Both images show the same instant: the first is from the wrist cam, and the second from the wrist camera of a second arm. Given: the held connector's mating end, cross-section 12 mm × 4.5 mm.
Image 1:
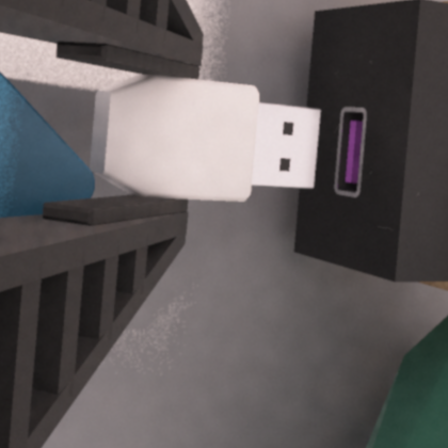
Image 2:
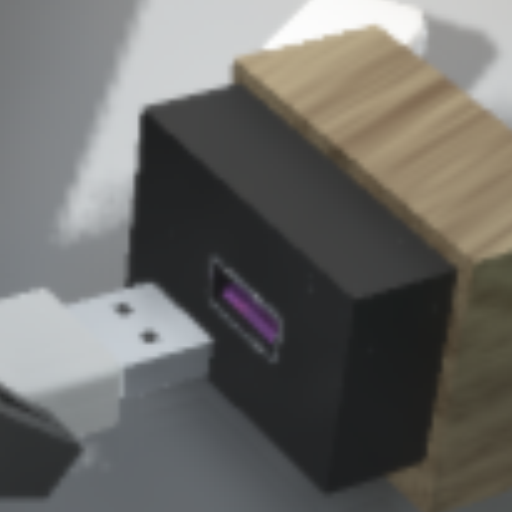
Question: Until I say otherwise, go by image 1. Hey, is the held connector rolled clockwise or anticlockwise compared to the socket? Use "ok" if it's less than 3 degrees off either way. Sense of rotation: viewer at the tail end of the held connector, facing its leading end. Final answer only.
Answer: ok
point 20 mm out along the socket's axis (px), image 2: (81, 356)
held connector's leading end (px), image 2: (181, 327)
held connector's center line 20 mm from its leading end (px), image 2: (14, 375)
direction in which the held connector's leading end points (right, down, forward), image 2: [0.84, -0.26, 0.48]
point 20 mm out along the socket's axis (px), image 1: (240, 143)
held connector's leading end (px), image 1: (309, 148)
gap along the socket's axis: 7.8 mm
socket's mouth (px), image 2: (244, 309)
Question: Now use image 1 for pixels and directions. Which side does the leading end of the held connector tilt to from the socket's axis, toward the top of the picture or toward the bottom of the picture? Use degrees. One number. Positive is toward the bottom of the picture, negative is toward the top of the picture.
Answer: 0
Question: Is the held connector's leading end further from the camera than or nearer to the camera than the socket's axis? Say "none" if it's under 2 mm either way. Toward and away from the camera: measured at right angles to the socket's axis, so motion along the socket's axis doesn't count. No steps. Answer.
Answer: none
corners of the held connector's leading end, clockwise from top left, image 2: (153, 280), (214, 340), (210, 375), (149, 315)
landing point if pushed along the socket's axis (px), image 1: (350, 150)
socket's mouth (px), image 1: (350, 151)
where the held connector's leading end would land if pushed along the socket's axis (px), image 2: (243, 309)
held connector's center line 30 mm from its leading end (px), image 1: (128, 134)
